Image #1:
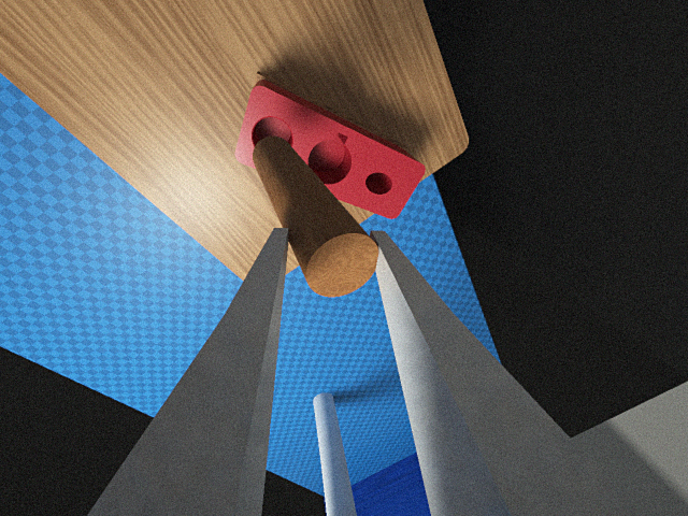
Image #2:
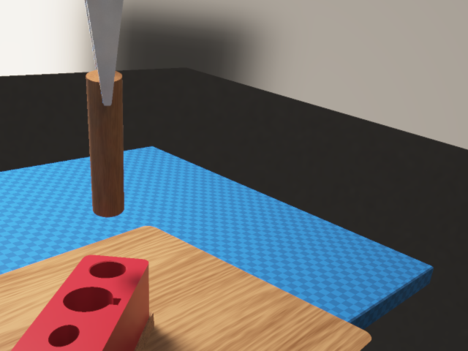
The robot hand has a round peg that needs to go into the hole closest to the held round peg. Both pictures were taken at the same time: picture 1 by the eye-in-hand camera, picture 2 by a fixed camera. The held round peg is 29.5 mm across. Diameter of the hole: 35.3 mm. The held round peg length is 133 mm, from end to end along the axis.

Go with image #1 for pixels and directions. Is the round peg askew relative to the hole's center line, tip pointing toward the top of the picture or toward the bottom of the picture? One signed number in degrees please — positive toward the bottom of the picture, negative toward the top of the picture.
-2

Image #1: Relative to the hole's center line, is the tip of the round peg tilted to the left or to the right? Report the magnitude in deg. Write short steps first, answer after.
Tip at [273, 157]
50 mm back along its center line: [290, 183]
If it were straight, that would be at [272, 183]
The difference has a component of 17.7 px to the right
At about 1.74 px/mm, that's 17.7 / 1.74 = 10.2 mm
Its rear end leans asin(10.2 / 50) = 12° that way, so its tip points to the left
Final answer: left, 12°

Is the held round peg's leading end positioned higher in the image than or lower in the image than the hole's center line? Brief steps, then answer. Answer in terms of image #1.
Tip at [273, 157], hole at [272, 138]
Gap along the axis ≈ 64.6 mm
Pushed straight in, it lands at [274, 136]
Its miss has a component of 2.4 px toward the top of the picture
Scale that way ≈ 1.18 px/mm
Offset = 2.4 / 1.18 = 2.0 mm
Final answer: higher
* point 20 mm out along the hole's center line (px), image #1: [272, 144]
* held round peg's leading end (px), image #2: [108, 208]
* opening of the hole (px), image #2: [107, 269]
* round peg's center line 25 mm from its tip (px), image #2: [107, 186]
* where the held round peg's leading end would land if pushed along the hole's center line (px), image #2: [110, 269]
